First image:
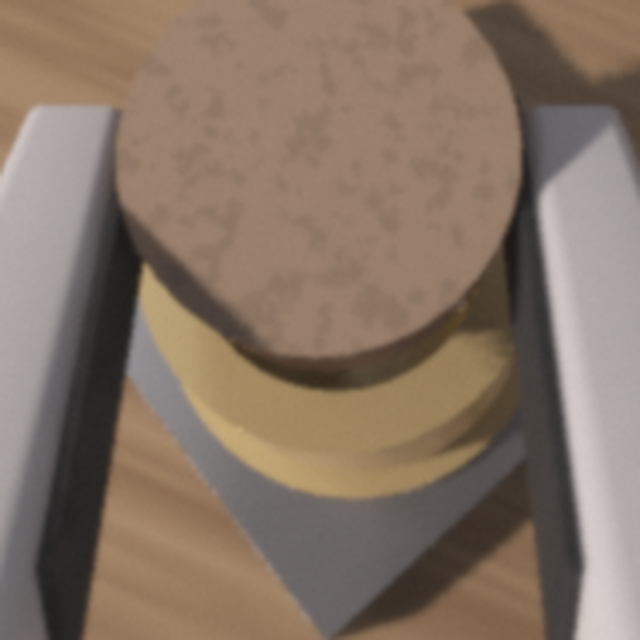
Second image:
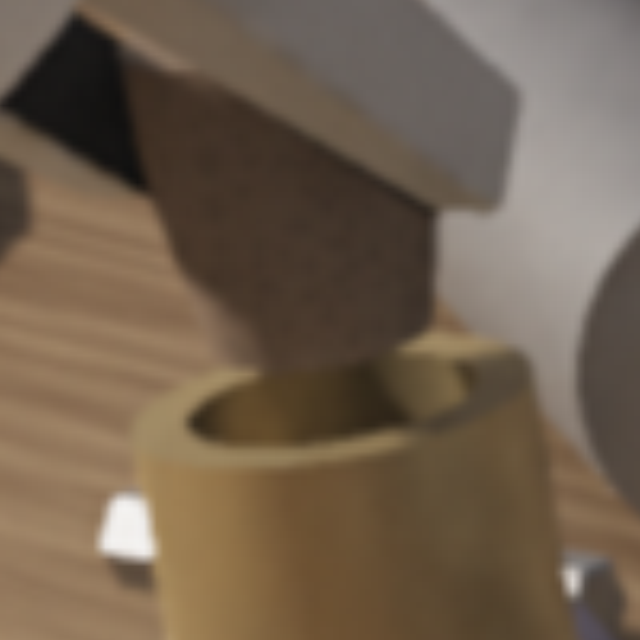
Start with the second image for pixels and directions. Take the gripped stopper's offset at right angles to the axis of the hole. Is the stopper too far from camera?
No
